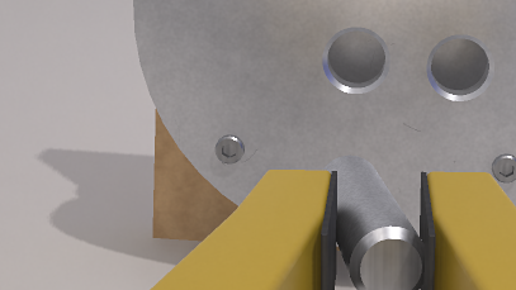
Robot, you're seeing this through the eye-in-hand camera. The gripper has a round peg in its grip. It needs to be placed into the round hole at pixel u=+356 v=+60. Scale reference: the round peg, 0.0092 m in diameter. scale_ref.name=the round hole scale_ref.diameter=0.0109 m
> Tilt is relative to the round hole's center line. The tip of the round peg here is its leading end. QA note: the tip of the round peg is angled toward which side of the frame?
Left
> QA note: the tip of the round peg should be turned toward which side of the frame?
Right
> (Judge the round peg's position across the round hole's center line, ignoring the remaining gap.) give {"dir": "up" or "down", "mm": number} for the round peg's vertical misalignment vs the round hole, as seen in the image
{"dir": "down", "mm": 10.9}
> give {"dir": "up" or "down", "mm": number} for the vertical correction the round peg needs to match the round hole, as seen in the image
{"dir": "up", "mm": 10.9}
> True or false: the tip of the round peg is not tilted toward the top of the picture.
True
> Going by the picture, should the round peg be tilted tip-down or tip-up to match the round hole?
tip-up
